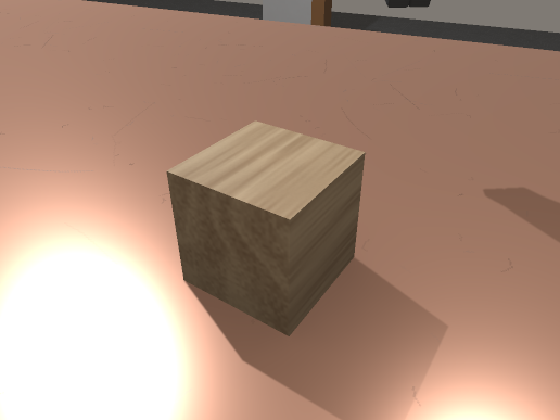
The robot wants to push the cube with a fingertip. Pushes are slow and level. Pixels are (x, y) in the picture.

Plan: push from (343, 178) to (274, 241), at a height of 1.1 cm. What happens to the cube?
It slides along with almost no turn.
